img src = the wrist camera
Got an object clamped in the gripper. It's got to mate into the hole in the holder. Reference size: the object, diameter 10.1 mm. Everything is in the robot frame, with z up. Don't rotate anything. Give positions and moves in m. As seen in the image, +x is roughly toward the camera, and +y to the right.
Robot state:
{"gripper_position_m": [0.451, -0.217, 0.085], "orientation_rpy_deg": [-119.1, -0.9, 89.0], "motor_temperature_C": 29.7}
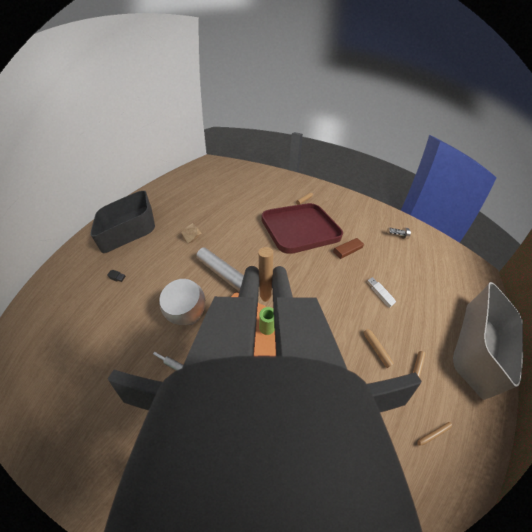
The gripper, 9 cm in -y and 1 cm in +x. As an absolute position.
[0.461, -0.307, 0.085]
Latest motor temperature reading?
29.7 C
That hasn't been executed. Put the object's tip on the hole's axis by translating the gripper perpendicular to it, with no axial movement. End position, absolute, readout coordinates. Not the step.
[0.454, -0.214, 0.085]
